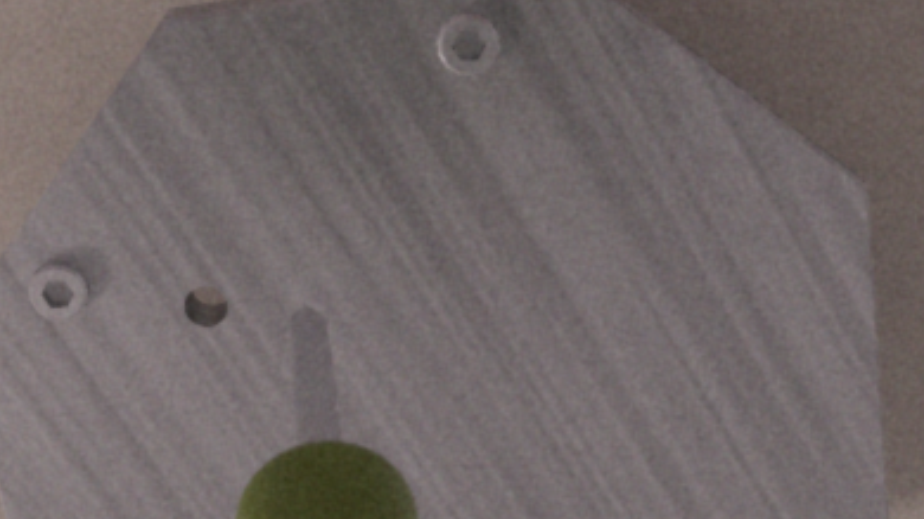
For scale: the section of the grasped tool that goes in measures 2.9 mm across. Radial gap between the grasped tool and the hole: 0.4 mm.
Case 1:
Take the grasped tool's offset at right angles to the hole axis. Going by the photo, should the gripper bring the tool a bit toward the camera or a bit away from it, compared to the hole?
A bit away from the camera, 7.2 mm.

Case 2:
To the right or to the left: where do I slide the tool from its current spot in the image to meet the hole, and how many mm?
To the left, 7.5 mm

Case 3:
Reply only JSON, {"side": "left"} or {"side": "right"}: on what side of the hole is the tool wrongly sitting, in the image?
{"side": "right"}

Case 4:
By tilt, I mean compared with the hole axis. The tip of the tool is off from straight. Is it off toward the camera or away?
away

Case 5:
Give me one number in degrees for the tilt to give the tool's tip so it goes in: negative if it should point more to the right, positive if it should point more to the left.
-4°

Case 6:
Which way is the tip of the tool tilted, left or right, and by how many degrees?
Left, 4 degrees
